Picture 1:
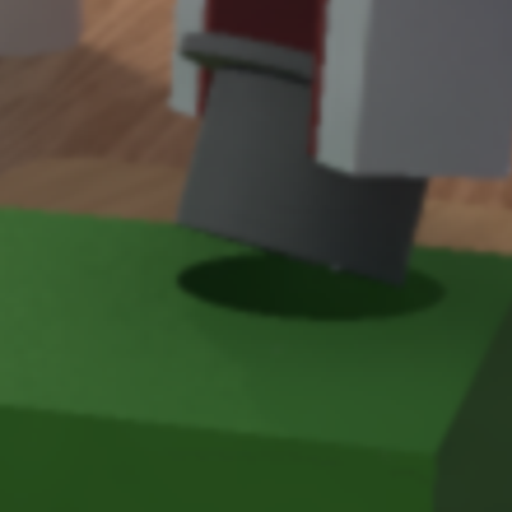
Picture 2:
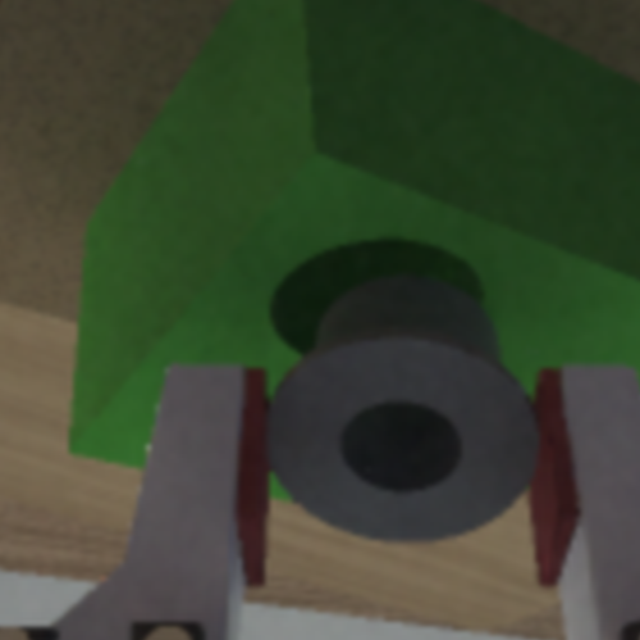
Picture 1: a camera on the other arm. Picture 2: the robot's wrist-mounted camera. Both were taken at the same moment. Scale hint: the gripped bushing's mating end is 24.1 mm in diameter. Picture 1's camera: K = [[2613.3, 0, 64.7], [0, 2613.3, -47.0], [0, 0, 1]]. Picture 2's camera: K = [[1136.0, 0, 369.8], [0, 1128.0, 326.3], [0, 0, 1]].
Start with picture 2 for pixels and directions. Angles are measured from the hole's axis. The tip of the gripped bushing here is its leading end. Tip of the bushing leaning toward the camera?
No
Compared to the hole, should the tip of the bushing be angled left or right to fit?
Left.
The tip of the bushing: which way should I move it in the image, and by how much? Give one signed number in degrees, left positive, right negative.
7.0°
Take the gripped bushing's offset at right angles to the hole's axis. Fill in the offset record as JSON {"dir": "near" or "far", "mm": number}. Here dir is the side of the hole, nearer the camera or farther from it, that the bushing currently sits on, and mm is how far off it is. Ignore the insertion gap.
{"dir": "far", "mm": 4.5}
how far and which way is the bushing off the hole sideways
3.3 mm right
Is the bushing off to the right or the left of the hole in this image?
The right
